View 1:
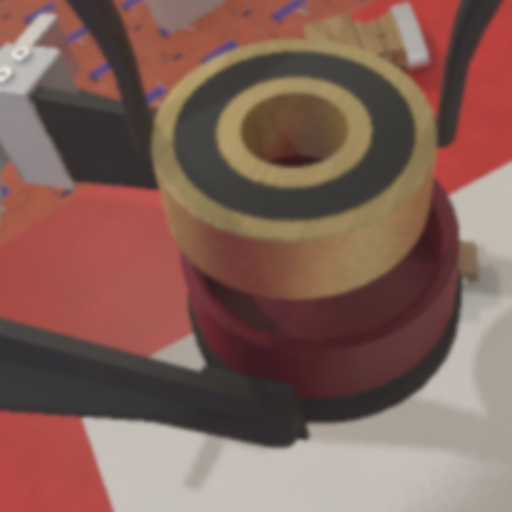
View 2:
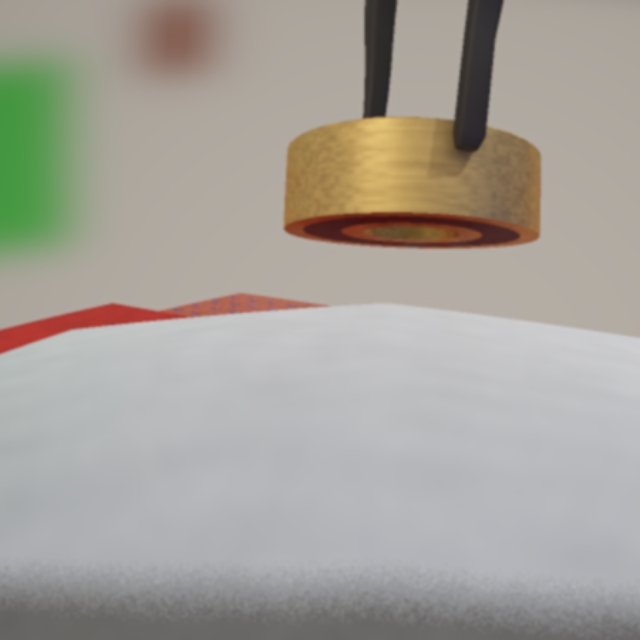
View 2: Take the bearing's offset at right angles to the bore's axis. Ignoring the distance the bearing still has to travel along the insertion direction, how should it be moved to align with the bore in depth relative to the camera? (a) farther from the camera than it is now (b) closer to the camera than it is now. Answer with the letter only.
a
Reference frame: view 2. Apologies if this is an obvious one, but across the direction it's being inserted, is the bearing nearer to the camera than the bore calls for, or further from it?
nearer
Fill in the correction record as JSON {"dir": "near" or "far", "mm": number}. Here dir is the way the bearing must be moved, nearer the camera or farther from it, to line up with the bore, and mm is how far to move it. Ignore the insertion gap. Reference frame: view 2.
{"dir": "far", "mm": 1.2}
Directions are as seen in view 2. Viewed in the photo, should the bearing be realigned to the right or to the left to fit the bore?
Left
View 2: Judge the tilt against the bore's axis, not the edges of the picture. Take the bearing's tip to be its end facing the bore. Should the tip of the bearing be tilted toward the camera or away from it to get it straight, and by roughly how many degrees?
Away from the camera, 3°
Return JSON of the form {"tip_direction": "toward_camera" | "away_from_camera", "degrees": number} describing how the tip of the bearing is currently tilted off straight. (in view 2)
{"tip_direction": "toward_camera", "degrees": 3}
